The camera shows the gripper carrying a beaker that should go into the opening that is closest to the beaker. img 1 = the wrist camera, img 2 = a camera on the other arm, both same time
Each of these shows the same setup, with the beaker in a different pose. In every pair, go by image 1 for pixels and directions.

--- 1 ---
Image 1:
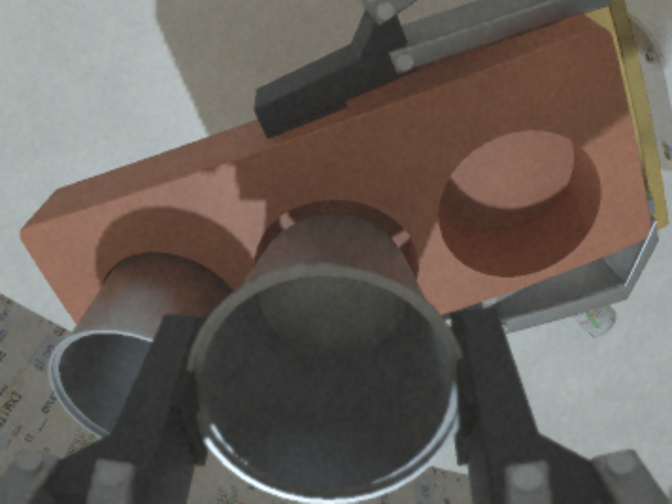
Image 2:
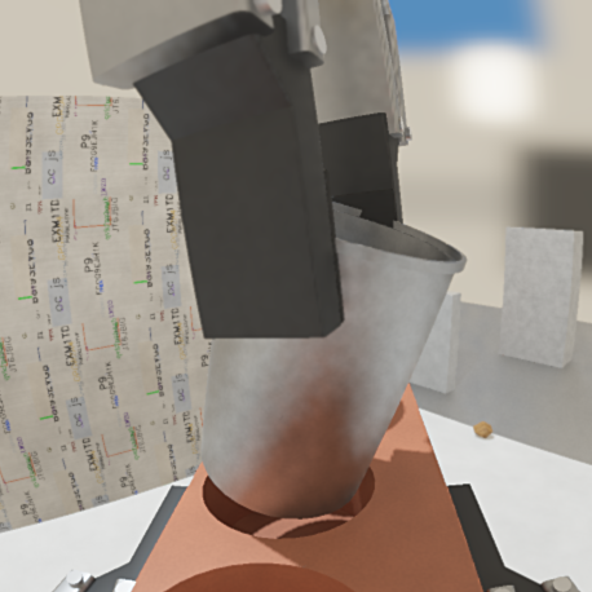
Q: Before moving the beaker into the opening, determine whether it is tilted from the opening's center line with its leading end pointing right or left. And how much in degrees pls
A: 0°
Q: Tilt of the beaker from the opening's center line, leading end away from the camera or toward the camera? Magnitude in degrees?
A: away, 19°

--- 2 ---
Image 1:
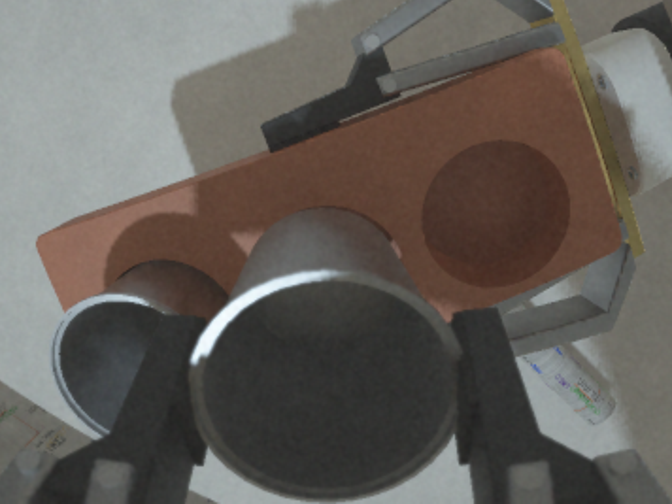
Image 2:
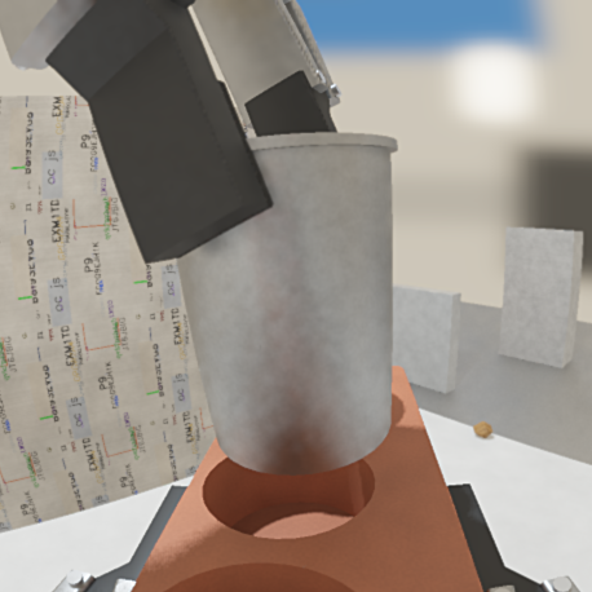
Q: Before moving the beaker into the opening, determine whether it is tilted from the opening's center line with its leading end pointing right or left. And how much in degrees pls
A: left, 5°
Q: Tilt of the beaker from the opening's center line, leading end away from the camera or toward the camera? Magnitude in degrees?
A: away, 1°

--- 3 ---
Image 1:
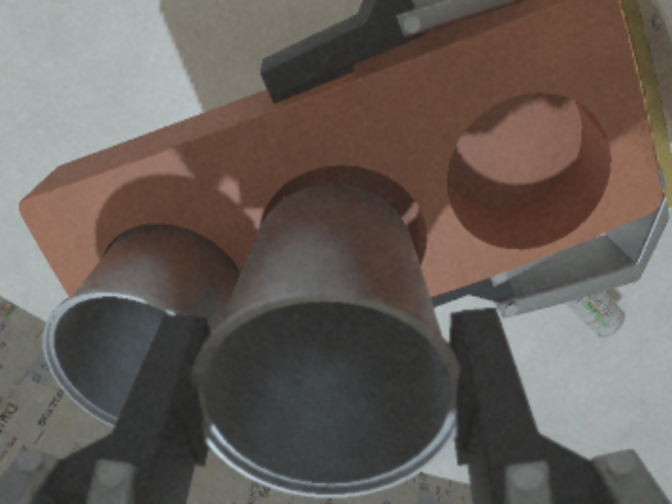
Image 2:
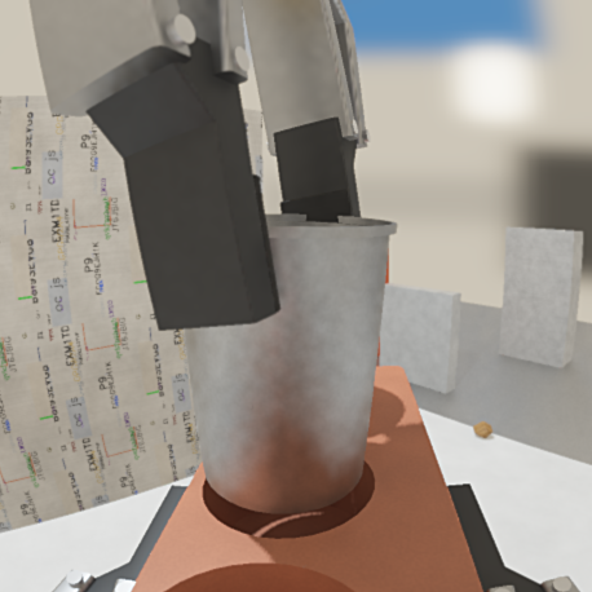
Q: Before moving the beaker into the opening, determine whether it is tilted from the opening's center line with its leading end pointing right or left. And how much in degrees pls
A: left, 1°
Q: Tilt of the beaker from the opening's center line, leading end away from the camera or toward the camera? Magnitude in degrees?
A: away, 5°

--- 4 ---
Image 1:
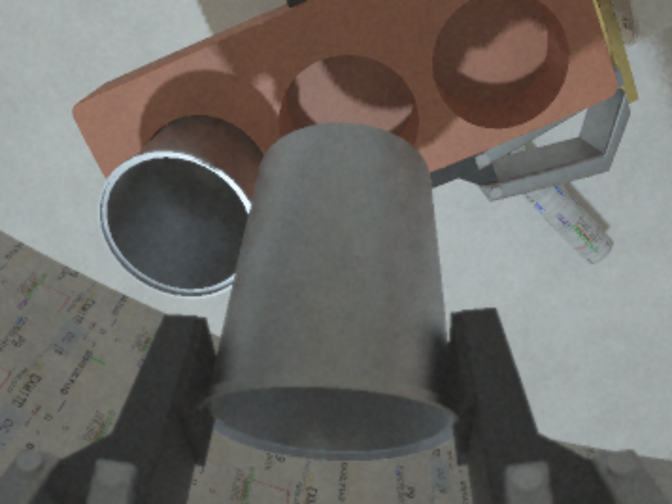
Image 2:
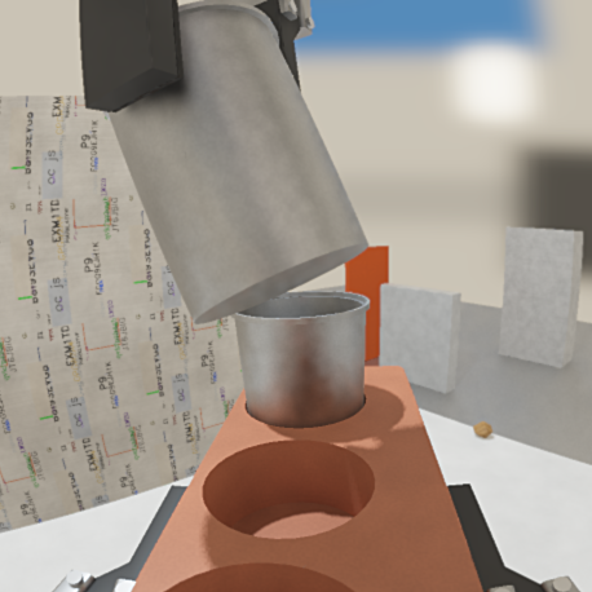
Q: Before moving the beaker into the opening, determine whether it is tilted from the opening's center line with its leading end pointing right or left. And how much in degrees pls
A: 0°
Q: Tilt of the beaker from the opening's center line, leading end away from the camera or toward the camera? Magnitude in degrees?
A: toward, 25°
